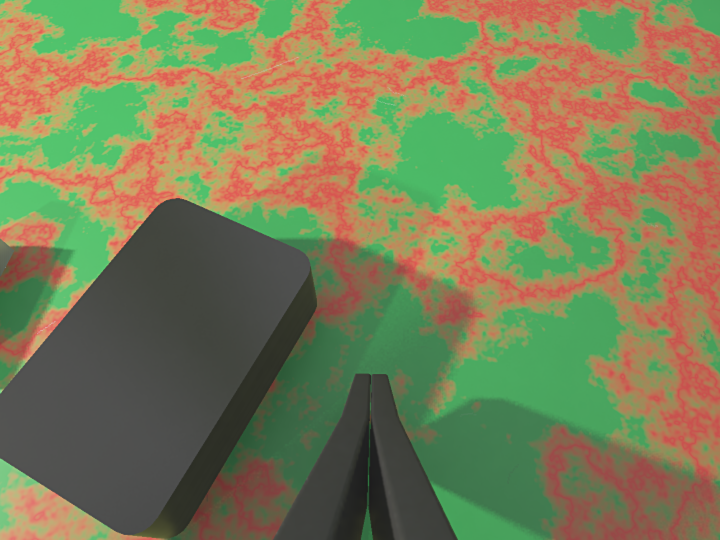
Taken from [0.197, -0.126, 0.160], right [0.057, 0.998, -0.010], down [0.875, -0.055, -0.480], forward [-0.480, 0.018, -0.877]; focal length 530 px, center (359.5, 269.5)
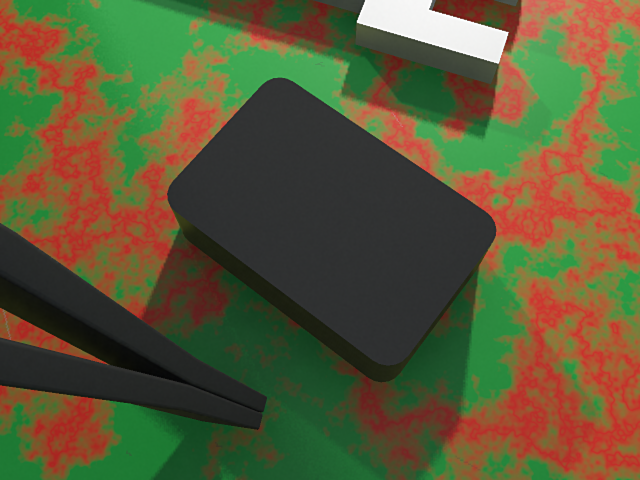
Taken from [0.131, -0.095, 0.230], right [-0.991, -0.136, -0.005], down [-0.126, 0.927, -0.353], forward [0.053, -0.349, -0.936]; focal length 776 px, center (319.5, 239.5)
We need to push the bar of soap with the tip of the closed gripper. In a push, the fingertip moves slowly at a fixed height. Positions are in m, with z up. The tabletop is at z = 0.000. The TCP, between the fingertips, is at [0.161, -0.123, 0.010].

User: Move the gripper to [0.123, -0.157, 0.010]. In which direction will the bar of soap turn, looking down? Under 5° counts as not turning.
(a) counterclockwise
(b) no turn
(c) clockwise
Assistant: a

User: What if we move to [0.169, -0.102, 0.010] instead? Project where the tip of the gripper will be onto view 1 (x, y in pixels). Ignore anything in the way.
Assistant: [450, 439]

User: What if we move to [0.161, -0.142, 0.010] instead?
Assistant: [303, 417]

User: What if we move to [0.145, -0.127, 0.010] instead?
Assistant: [353, 360]

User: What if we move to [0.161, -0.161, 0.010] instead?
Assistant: [235, 421]
